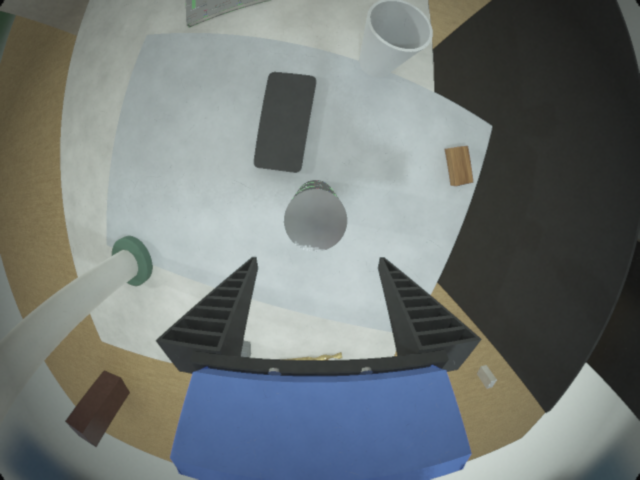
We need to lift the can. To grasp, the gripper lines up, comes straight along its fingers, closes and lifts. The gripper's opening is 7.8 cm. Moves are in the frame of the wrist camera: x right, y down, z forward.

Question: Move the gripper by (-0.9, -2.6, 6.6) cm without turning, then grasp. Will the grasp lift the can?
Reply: Yes
